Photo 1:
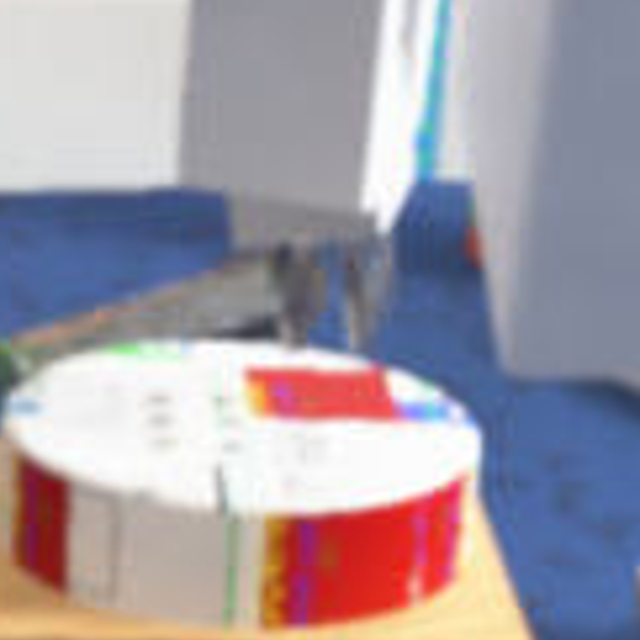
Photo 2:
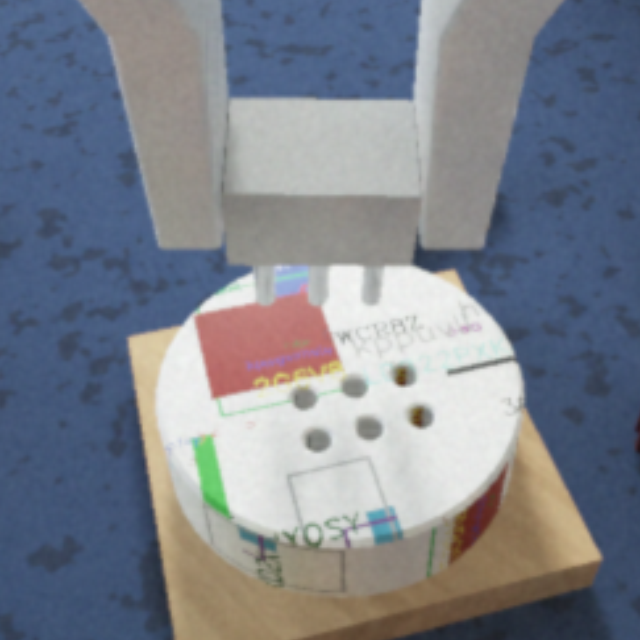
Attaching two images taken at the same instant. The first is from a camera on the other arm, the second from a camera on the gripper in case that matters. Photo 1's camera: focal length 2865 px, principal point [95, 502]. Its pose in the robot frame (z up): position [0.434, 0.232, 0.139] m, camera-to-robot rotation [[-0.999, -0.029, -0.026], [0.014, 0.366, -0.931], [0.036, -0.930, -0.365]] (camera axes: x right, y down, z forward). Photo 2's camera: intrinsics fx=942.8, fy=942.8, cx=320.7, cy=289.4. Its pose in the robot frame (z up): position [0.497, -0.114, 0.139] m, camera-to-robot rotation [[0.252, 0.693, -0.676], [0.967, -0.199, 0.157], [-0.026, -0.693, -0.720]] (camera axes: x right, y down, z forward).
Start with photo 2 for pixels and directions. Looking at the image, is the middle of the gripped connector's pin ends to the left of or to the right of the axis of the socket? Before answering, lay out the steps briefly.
Bottom at [318, 275], socket at [362, 406]
Gap along the axis ≈ 11.7 mm
Pushed straight in, it lands at [320, 326]
Its miss has a component of 40.6 px left
Scale that way ≈ 6.36 px/mm
Offset = 40.6 / 6.36 = 6.4 mm
So: Left
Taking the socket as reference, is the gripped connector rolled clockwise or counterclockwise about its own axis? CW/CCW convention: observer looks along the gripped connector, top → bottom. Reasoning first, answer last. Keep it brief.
Across its bottom, its midline runs from [259, 275] to [377, 276]
Matched to the socket, that would run from [260, 287] to [374, 264]
So it's rolled about 15° clockwise
So: Clockwise
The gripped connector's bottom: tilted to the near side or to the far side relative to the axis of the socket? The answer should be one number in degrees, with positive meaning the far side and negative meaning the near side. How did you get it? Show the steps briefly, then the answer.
If it were straight, the gripped connector would be seen about 45° from end-on
It's seen about 35° from end-on
Its top leans 45 - 35 = 10° to the near side, so its bottom points to the far side
So: 10
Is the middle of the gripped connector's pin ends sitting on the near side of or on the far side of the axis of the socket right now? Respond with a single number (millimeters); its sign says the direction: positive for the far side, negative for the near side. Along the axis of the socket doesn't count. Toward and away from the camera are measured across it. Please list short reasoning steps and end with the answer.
Photo 2: bottom at [318, 275], socket at [362, 406]
Photo 1: bottom at [340, 326], socket at [189, 420]
Let g be the gap along the axis, d the offset away from photo 2's camera, and s the offset to the right in photo 2
s ≈ -6.4 mm
In photo 2 it looks 19.9 mm out along the axis: 0.6 g + 0.8 d + 0.03 s = 19.9
In photo 1 it looks 12.1 mm out along the axis: 0.94 g - 0.06 d - 0.33 s = 12.1
Solving: g = 11.7 mm, d = 16.4 mm
So: 16.4
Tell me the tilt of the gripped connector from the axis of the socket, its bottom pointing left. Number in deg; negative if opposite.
3
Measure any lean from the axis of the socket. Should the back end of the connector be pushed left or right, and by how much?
Left, 3°
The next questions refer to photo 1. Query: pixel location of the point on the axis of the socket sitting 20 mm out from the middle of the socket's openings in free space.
[197, 259]
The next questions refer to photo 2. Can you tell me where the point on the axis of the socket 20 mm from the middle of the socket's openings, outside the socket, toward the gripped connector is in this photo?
[363, 317]
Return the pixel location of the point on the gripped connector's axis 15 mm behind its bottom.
[319, 215]
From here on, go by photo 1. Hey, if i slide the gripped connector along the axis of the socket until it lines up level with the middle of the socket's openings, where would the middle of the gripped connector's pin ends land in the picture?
[333, 419]
